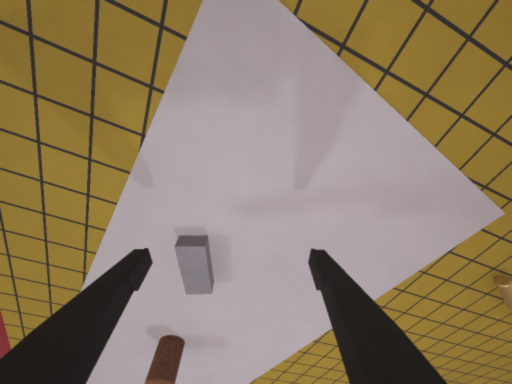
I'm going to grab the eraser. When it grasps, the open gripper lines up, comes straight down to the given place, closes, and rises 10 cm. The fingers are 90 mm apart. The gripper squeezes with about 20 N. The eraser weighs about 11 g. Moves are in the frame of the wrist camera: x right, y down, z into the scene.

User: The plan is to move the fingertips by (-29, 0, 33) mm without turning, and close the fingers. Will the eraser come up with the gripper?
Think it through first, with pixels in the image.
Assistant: Open fingertips: (133, 241) and (258, 241)
Their height above the table: 9 mm
Way in: clear.
The fingers overlap it by 3 mm from their tips.
Width at the pads: 21 mm
Once gripped, the pads press on it head-on.
Weight: about 11 g
Center of mass: (196, 266), 26 mm horizontally from the middle of where it's gripped
The pads can hold that.
Answer: Yes

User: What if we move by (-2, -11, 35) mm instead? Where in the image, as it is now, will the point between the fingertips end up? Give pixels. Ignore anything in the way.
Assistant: (233, 226)

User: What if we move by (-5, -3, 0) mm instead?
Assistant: (222, 250)
